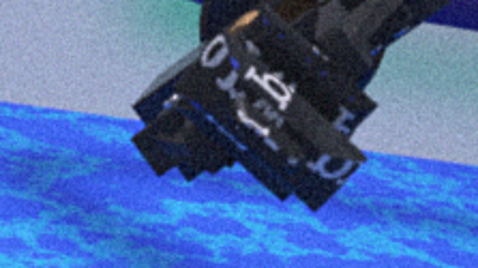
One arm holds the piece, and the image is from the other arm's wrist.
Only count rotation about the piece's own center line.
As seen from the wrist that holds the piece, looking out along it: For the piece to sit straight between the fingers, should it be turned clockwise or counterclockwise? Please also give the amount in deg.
12 deg counterclockwise
